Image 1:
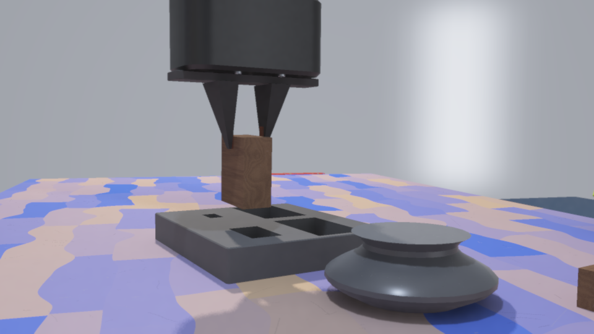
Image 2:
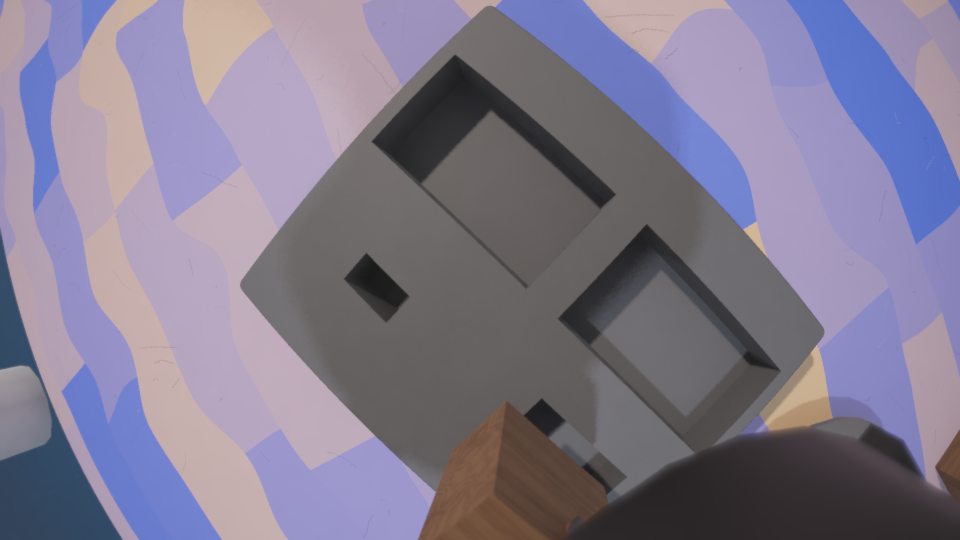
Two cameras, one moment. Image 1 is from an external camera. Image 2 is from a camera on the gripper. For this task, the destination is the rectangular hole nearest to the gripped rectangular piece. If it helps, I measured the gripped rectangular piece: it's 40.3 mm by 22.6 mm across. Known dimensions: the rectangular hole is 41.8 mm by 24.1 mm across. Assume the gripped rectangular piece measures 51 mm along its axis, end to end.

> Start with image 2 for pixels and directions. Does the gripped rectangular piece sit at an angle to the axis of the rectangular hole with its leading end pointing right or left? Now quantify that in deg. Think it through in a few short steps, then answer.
Leading end at (528, 470)
30 mm back along its center line: (528, 528)
If it were straight, that would be at (525, 525)
The difference has a component of 2.9 px right
At about 4.34 px/mm, that's 2.9 / 4.34 = 0.7 mm
Its back end leans asin(0.7 / 30) = 1° that way, so its leading end points left
Answer: 1° left
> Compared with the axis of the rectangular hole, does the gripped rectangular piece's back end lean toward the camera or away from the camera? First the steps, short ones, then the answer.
Leading end at (528, 470)
30 mm back along its center line: (528, 528)
If it were straight, that would be at (525, 525)
The difference has a component of 3.2 px away from the camera
At about 3.47 px/mm, that's 3.2 / 3.47 = 0.9 mm
Its back end leans asin(0.9 / 30) = 2° that way, so its leading end points toward the camera
Answer: Away
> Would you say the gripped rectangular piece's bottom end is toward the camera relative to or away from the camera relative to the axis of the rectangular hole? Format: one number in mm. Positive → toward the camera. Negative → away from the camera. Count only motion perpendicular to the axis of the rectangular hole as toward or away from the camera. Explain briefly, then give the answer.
Image 2: leading end at (528, 470), rectangular hole at (559, 463)
Image 1: leading end at (245, 203), rectangular hole at (254, 231)
Let g be the gap along the axis, d the offset away from image 2's camera, and s the offset to the right in image 2
s ≈ -9.6 mm
In image 2 it looks 1.3 mm out along the axis: 0.43 g + 0.9 d + 0.06 s = 1.3
In image 1 it looks 21.1 mm out along the axis: 0.98 g - 0.18 d - 0.06 s = 21.1
Solving: g = 19.6 mm, d = -7.3 mm
Answer: 7.3
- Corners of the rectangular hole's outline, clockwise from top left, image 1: (228, 228), (257, 226), (282, 235), (252, 238)
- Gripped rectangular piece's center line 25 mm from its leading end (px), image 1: (245, 170)
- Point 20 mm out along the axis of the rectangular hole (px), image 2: (562, 491)
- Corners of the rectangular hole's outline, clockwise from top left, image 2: (489, 446), (541, 398), (627, 476), (575, 520)
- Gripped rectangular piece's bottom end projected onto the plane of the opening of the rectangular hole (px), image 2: (530, 445)
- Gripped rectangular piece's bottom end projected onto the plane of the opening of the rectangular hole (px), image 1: (245, 229)
